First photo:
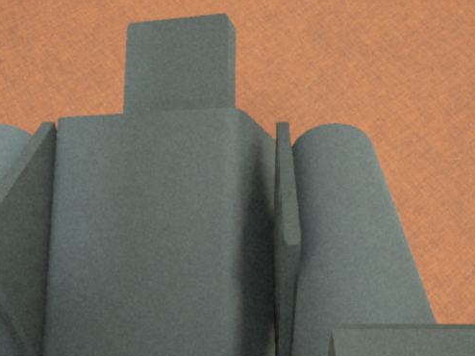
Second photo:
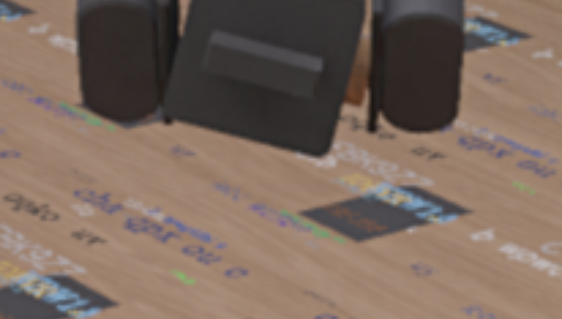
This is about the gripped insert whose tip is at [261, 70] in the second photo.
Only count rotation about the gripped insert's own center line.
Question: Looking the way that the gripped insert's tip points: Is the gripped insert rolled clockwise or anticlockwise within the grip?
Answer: Anticlockwise

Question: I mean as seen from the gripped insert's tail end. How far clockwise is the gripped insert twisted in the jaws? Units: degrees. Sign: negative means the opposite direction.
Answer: -13
